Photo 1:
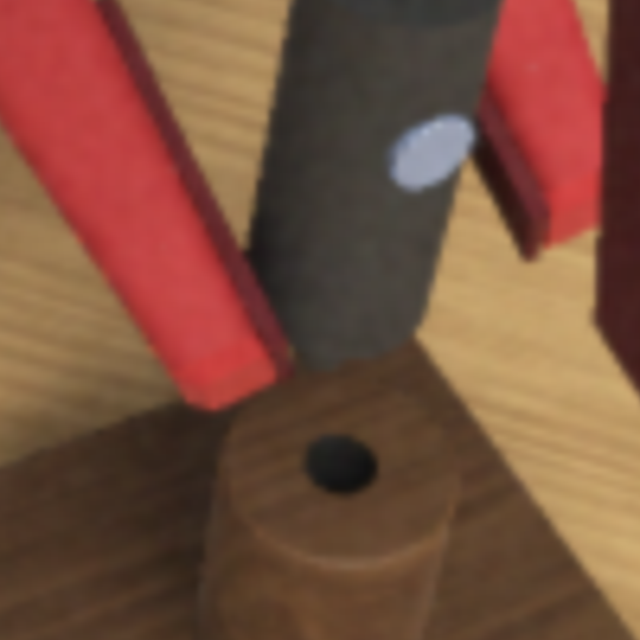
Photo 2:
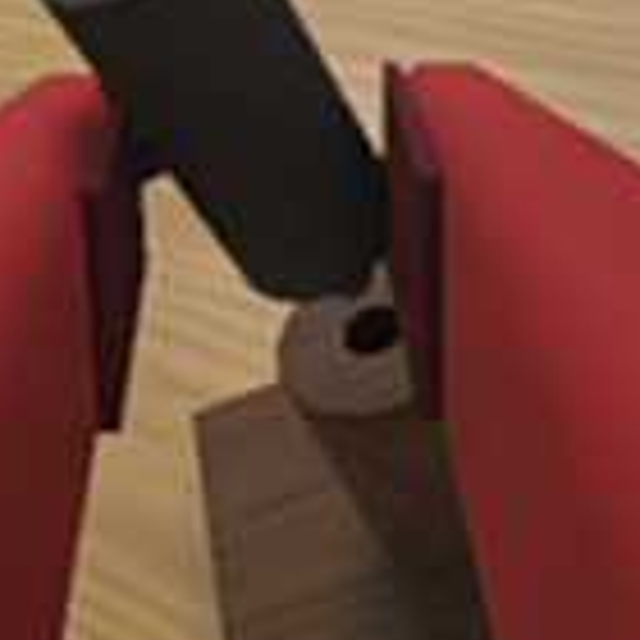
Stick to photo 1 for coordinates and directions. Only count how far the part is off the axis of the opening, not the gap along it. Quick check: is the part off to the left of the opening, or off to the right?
It's off to the left.

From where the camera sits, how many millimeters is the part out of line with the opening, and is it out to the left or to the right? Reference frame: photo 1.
3.3 mm, to the left

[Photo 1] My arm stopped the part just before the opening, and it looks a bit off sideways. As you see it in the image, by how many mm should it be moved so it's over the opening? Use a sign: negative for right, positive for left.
-3.3 mm

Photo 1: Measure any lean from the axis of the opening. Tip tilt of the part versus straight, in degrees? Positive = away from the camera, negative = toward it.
-4.7°

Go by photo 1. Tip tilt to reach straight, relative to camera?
4.7° away from the camera.

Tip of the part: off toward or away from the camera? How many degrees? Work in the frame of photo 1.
Toward, 4.7°

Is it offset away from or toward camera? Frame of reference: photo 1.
Away

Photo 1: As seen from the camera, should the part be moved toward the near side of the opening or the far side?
near
